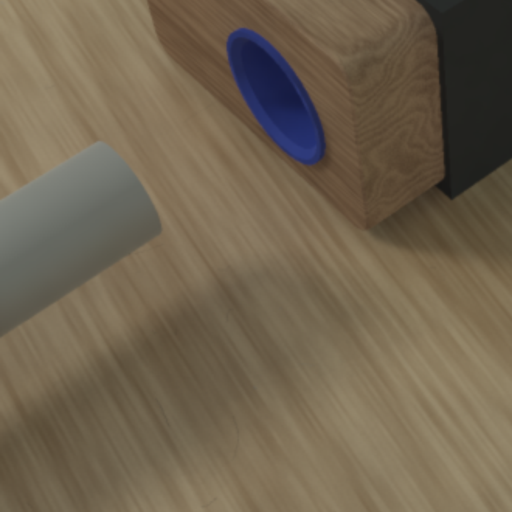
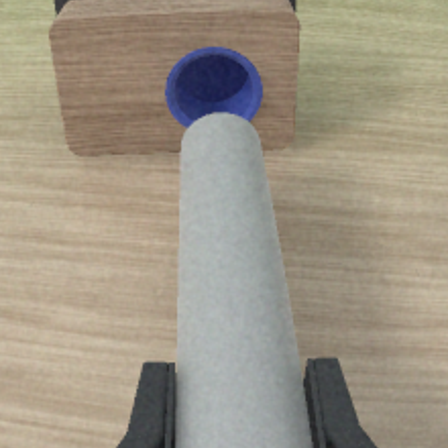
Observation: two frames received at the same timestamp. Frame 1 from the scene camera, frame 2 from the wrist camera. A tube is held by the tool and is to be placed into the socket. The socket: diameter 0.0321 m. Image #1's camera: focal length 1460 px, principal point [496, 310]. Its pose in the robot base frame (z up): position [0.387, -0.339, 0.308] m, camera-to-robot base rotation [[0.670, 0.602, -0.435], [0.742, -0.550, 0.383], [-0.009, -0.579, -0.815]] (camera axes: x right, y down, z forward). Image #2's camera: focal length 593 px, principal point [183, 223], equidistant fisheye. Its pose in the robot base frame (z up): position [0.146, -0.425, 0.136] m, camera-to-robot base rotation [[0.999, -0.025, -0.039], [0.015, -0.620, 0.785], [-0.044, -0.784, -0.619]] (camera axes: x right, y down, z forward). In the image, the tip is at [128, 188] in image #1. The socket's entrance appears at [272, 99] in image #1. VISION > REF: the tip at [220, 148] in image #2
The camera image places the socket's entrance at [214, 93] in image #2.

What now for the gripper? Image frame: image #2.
It's lined up and straight, so push it straight in.
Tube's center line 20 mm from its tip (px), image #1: [59, 231]
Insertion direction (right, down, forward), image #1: [0.74, -0.55, 0.38]
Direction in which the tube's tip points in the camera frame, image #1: [0.74, -0.55, 0.39]
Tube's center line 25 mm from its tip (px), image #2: [224, 190]
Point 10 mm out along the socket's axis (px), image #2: [214, 104]
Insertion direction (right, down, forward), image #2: [0.02, -0.62, 0.78]
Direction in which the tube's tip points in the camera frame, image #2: [0.01, -0.62, 0.78]
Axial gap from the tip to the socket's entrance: 45.1 mm
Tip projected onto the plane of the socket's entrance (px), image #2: [216, 90]
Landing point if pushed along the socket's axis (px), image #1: [274, 98]
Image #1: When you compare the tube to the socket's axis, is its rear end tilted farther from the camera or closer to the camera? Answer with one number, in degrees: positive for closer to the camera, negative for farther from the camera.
0.3
